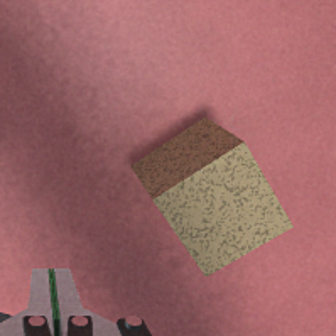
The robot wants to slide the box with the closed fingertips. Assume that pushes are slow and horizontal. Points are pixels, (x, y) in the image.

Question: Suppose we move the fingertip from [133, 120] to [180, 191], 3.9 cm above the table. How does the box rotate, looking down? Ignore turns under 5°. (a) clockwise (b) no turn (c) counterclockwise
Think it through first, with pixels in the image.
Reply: In the image, it goes mostly down.
The center of mass is at [205, 194]. Projected to the push's height, it's at [212, 201].
The push's line passes left of the center of mass.
Pushing down, left of the center of mass, turns it counterclockwise.
Answer: c
